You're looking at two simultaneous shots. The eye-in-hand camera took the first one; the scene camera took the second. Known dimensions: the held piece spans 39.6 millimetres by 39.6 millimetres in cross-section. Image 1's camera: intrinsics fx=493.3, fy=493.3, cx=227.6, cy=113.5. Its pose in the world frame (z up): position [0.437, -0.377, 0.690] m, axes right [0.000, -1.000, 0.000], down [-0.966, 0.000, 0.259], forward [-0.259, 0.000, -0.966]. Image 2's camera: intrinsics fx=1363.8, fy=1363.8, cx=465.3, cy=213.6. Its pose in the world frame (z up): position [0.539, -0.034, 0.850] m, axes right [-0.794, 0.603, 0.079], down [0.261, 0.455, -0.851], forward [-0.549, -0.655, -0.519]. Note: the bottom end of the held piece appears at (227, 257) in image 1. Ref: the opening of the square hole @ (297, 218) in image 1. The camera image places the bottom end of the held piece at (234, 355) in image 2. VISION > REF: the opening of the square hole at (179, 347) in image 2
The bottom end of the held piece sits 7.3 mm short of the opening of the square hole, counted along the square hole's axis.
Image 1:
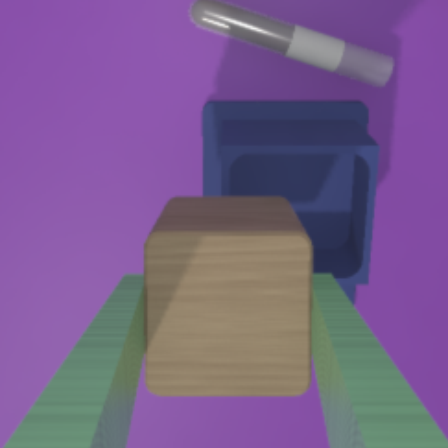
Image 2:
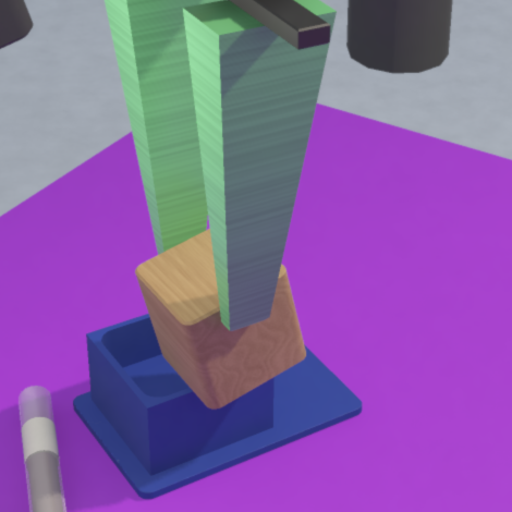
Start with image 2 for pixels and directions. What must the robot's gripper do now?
Swing the held piece's rear end 11° right and 6° away from the camera, pivoting on its leading end. Move the held piece 19.3 mm left and 15.6 mm away from the camera. Then push it straight in.

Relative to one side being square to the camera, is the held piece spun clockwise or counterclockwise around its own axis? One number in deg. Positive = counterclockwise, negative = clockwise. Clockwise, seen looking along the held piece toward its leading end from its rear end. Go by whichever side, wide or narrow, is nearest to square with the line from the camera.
+19

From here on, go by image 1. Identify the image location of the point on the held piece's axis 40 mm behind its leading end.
(228, 313)

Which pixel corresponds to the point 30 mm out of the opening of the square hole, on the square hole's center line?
(312, 270)

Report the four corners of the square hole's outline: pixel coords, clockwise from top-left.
(229, 153), (371, 153), (361, 278), (229, 278)

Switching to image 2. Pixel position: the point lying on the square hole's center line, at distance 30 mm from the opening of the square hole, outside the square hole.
(177, 279)

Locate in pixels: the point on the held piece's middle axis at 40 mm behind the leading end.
(210, 271)

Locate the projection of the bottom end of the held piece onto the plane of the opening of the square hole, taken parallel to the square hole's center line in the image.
(234, 371)

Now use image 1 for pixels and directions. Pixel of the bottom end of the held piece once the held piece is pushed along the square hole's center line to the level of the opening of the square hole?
(227, 245)

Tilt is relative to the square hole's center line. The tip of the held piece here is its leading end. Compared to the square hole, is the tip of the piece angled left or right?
Left.

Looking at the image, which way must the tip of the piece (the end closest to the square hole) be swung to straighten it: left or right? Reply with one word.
right
